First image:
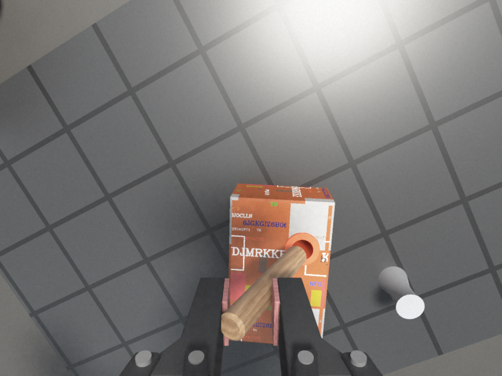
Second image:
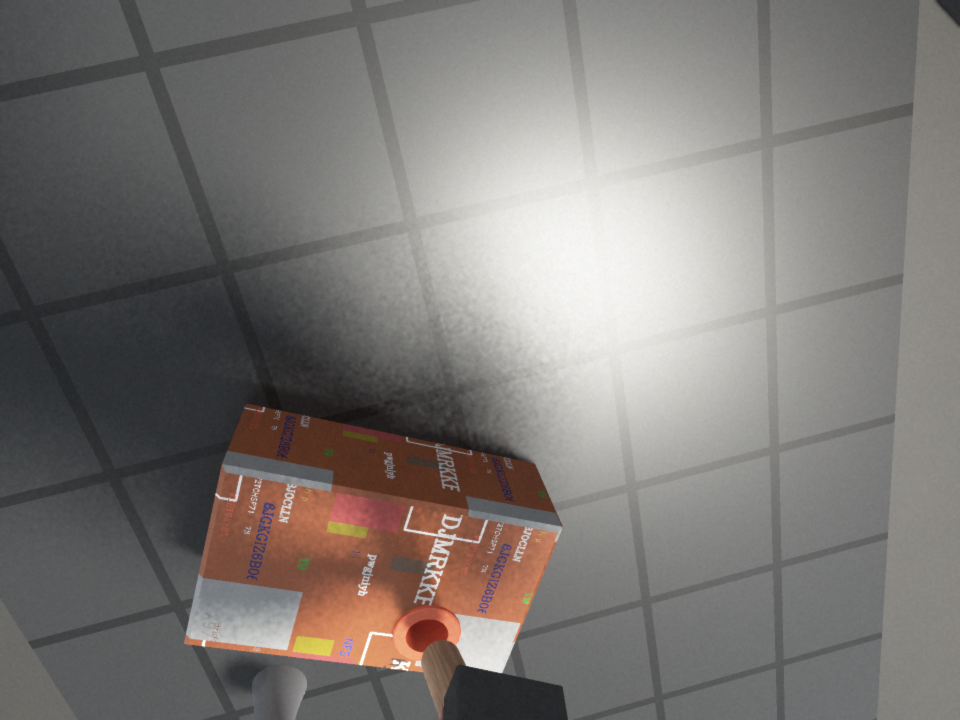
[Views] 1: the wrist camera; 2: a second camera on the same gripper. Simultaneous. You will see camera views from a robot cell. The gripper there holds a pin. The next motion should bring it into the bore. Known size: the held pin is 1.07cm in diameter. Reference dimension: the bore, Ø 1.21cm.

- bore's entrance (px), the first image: (302, 249)
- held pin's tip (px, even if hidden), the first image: (297, 254)
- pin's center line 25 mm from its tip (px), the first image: (279, 274)
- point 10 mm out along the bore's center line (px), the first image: (303, 257)
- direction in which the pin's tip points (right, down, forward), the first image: [0.45, -0.20, 0.87]
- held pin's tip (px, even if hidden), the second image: (439, 657)
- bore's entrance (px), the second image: (427, 636)
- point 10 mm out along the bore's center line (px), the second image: (429, 664)
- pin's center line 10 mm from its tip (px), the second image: (447, 675)
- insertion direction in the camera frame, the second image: [-0.15, -0.37, 0.92]
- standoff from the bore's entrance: 11 mm
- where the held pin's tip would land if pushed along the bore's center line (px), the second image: (436, 628)
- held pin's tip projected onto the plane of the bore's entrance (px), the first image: (296, 246)

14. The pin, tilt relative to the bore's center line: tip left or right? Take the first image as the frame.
right

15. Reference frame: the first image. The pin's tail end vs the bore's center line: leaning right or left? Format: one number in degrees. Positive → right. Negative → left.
-21.5

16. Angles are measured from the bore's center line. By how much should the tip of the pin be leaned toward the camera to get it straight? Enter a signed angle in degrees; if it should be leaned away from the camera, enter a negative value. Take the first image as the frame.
3.7°

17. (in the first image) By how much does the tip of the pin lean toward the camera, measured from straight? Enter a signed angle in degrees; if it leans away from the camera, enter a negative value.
-3.7°

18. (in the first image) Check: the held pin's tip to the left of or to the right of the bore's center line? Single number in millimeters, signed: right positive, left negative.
-3

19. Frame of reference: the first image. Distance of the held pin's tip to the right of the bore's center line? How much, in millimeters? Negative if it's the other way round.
-3
